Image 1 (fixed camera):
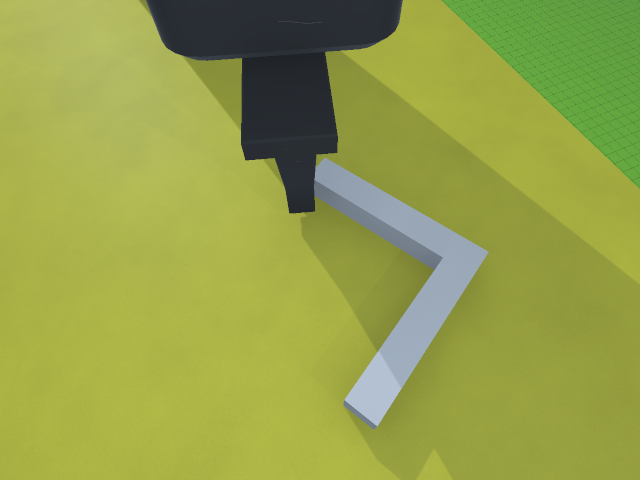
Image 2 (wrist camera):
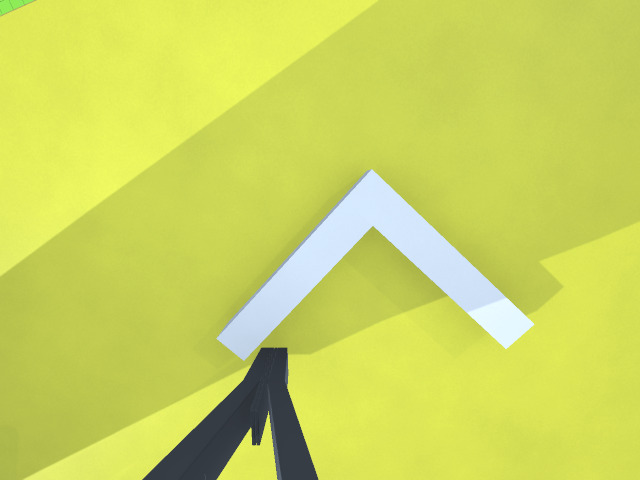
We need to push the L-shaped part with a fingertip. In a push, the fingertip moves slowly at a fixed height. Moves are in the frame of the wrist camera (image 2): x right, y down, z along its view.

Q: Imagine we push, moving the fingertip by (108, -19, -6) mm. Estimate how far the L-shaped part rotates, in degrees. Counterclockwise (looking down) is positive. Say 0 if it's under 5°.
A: 13
